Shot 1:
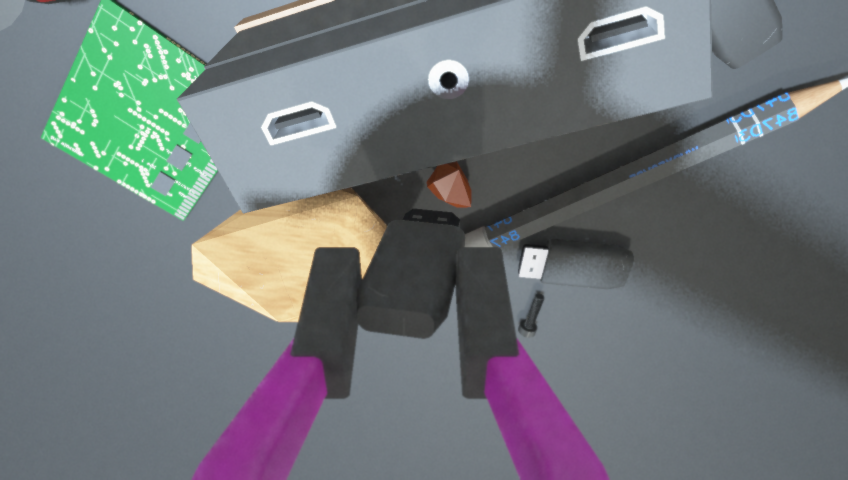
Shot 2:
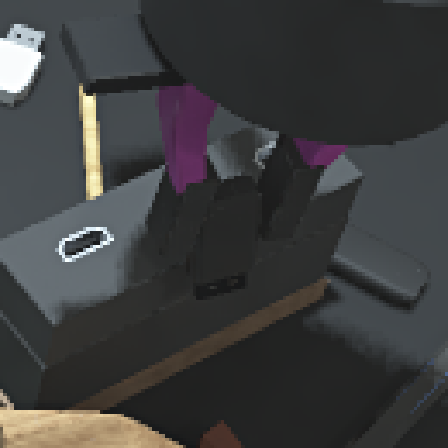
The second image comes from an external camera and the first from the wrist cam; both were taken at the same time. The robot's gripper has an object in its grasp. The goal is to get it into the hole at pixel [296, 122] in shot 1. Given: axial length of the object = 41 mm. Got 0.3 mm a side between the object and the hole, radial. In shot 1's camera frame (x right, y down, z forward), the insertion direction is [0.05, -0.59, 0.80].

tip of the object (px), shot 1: (432, 217)
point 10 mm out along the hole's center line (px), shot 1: (286, 142)
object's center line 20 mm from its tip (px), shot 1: (416, 261)
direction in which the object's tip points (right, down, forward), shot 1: [0.19, -0.52, 0.83]
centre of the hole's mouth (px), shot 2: (83, 242)
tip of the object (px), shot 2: (218, 289)
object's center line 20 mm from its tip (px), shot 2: (222, 241)
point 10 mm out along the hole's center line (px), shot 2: (89, 219)
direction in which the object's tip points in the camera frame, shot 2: [0.07, 0.64, 0.76]
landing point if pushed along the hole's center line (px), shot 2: (217, 291)
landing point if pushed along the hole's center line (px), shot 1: (432, 215)
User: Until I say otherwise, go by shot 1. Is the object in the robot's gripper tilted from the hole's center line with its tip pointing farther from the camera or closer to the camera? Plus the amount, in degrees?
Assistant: 2 deg farther
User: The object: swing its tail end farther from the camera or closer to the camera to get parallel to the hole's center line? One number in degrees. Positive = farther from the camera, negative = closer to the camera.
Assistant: 2
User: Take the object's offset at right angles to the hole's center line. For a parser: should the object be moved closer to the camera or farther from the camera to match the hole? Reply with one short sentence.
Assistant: It should be moved closer to the camera.
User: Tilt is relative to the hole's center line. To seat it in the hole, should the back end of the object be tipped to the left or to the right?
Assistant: right
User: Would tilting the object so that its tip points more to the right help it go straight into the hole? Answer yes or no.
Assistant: no
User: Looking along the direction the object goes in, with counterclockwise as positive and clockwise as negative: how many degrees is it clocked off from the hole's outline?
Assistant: -17°
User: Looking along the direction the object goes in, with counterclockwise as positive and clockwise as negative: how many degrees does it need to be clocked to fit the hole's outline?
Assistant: 17°
